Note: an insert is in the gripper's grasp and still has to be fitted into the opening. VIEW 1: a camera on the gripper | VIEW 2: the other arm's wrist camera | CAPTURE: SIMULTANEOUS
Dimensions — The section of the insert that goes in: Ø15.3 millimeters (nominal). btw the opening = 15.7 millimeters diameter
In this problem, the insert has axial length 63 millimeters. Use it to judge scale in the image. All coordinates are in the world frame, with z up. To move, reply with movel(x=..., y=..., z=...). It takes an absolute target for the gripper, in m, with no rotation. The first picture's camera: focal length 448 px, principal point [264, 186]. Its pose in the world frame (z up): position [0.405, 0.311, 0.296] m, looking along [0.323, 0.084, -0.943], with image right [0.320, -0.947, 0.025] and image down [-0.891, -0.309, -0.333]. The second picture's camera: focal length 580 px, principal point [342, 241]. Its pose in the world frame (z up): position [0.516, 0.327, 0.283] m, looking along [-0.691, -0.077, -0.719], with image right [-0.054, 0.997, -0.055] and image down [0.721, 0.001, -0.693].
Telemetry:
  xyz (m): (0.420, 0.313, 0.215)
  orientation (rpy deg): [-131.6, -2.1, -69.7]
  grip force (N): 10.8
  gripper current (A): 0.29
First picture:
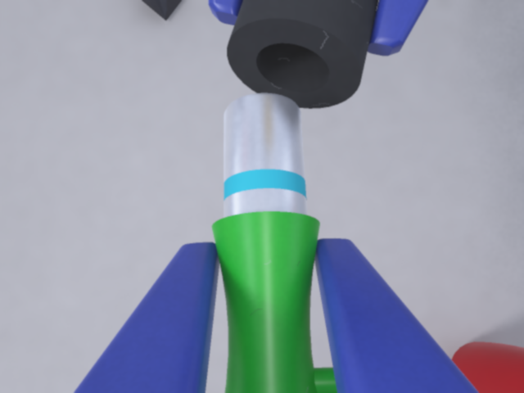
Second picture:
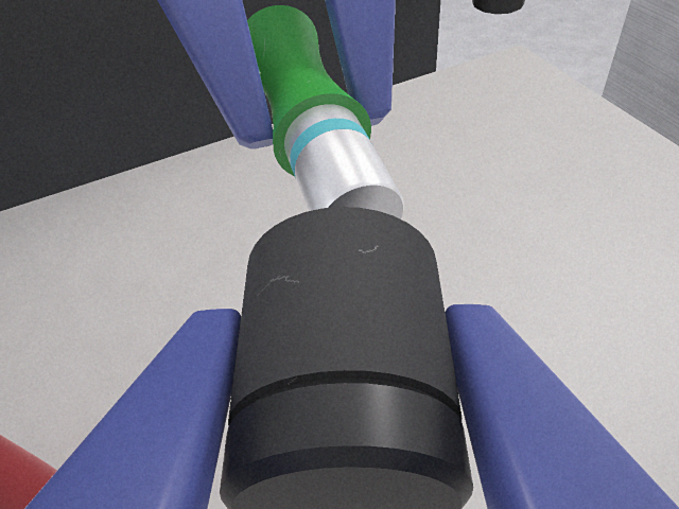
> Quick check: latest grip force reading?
10.8 N

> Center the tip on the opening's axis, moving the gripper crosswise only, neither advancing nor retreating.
movel(x=0.420, y=0.310, z=0.215)
